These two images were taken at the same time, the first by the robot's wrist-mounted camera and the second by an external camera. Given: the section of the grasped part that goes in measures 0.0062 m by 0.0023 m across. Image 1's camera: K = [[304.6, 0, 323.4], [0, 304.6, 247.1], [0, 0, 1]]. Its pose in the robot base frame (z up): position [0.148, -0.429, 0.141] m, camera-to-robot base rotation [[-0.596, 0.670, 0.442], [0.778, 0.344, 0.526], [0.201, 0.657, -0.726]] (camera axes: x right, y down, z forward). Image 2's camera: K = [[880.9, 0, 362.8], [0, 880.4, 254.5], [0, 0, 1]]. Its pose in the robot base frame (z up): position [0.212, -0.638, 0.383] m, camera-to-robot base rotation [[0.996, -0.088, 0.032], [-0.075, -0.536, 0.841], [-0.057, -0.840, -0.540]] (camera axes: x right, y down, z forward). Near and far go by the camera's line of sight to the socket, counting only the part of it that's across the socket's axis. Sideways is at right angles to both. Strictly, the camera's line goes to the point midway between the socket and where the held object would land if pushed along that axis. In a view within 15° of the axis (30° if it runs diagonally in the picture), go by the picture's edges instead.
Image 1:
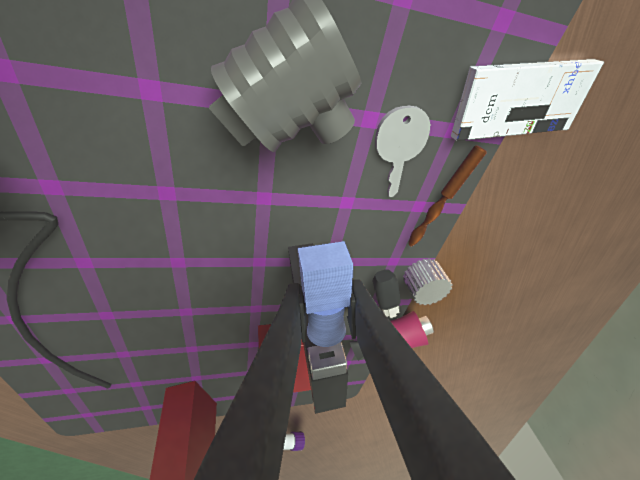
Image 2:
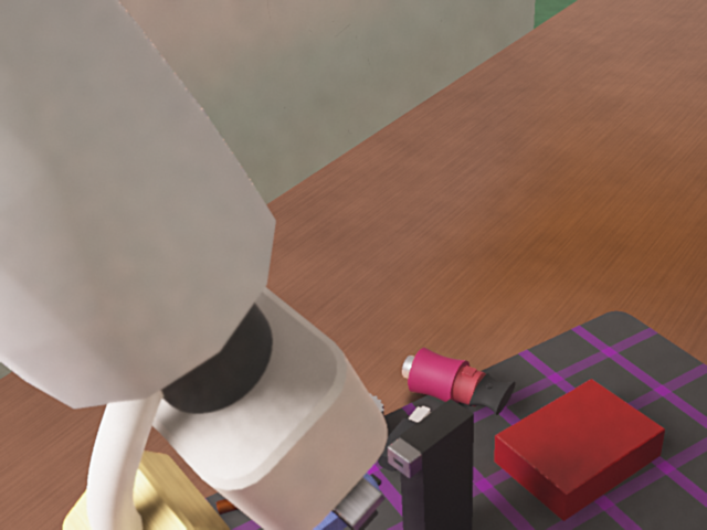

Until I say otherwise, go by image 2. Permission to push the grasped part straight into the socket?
Yes. It's lined up and straight, so guide it straight in.
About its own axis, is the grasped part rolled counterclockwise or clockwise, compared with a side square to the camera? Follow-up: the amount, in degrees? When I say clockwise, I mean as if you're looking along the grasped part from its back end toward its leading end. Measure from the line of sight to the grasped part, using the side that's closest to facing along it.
Hard to tell from this view: somewhere between 16 degrees counterclockwise and 53 degrees counterclockwise. A closer look or another angle would help.
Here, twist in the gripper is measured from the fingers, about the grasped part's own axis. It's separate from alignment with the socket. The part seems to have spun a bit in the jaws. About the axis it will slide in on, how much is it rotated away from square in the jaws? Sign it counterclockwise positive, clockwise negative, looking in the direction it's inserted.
8°
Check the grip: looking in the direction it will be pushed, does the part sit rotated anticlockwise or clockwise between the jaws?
It sits rotated anticlockwise between the jaws.
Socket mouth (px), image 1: (326, 355)
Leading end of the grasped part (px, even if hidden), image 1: (326, 337)
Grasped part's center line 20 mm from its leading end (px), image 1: (325, 305)
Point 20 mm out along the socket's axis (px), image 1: (326, 327)
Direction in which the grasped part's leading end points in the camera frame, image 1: [0.02, 0.74, 0.67]
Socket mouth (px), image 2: (398, 462)
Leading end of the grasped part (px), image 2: (377, 478)
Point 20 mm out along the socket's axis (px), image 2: (367, 486)
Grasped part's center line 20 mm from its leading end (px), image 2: (344, 502)
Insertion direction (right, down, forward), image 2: [0.73, -0.40, 0.55]
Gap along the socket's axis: 14 mm
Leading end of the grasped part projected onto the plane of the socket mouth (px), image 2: (398, 462)
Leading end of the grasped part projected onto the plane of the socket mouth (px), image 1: (327, 355)
